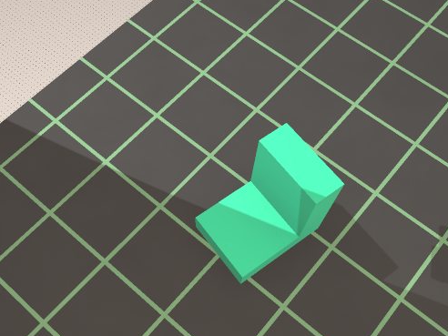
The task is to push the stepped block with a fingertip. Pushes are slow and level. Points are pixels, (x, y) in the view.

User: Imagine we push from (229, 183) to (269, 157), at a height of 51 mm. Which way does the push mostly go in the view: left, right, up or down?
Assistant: right

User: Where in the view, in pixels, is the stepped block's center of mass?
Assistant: (275, 203)

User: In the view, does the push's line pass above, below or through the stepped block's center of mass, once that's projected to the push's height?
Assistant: Above it

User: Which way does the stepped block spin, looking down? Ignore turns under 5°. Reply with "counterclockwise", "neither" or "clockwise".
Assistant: clockwise
